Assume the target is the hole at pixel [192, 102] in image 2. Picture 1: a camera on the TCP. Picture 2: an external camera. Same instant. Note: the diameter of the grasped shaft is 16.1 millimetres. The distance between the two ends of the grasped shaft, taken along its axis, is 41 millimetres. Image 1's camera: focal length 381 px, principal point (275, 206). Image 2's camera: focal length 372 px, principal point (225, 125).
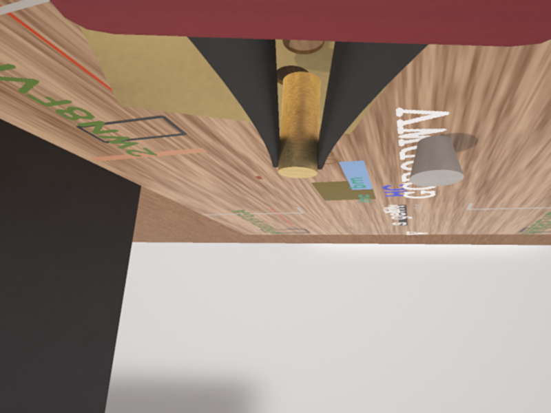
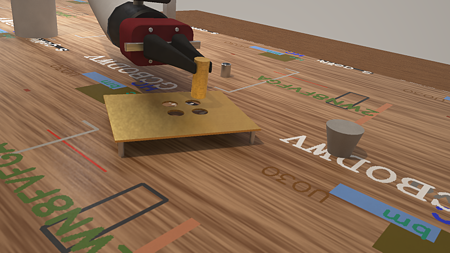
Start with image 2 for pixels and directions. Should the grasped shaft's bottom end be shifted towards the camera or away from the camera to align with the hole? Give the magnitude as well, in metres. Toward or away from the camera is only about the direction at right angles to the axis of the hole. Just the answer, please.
Away, 0.0099 m

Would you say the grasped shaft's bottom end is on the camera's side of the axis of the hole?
Yes

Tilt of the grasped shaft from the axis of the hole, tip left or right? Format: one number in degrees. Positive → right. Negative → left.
-2

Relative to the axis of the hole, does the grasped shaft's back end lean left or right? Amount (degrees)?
Right, 2 deg

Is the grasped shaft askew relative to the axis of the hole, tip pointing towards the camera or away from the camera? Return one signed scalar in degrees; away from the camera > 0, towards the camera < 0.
+3

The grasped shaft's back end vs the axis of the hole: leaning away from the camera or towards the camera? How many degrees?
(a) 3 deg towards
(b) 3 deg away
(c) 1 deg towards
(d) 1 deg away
a
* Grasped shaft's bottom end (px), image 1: (301, 81)
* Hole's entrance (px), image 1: (303, 40)
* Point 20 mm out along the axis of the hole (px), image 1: (301, 83)
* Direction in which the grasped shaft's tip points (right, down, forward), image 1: [0.06, -0.98, 0.19]
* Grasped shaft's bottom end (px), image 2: (198, 96)
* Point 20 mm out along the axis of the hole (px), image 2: (193, 85)
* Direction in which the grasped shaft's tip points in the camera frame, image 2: [-0.13, 0.88, 0.45]
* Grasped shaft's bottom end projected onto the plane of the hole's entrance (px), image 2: (197, 106)
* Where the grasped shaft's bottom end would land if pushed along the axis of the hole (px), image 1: (303, 58)
